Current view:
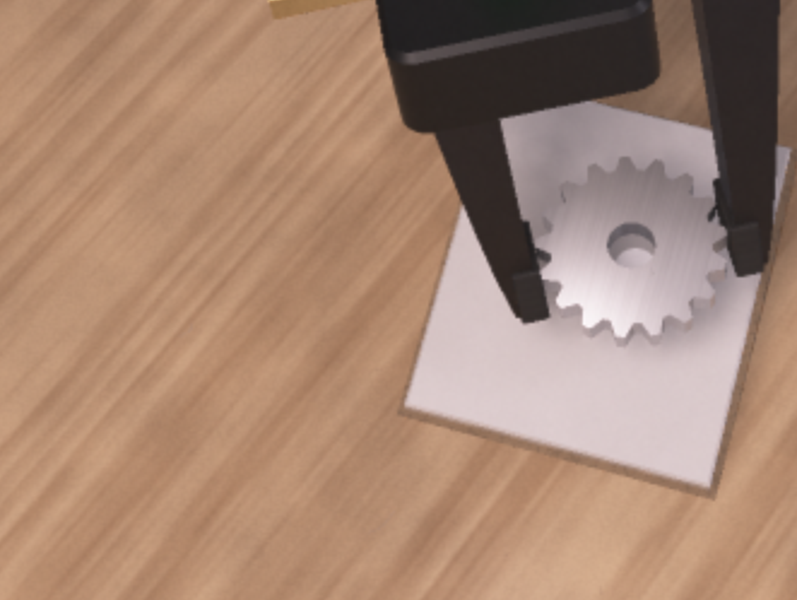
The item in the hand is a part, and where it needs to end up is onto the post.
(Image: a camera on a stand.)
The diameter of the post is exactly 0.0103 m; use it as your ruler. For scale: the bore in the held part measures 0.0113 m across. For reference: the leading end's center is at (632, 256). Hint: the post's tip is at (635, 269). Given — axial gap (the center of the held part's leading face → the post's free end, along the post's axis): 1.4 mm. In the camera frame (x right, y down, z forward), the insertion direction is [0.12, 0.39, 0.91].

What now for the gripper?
Swing the part's back end 3 deg toward the viewer, pivoting on its leading end. Shift the part 0.6 mm to the right and 2.7 mm toward the viewer. Then slide it straight on.

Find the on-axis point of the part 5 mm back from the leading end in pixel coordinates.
(631, 249)

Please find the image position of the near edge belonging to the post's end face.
(637, 290)

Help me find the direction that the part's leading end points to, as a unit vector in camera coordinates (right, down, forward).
[0.12, 0.44, 0.89]

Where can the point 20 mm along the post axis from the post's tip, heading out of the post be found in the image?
(634, 245)

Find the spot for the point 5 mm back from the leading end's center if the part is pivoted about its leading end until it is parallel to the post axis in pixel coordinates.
(631, 250)

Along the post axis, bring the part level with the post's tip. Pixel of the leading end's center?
(632, 258)
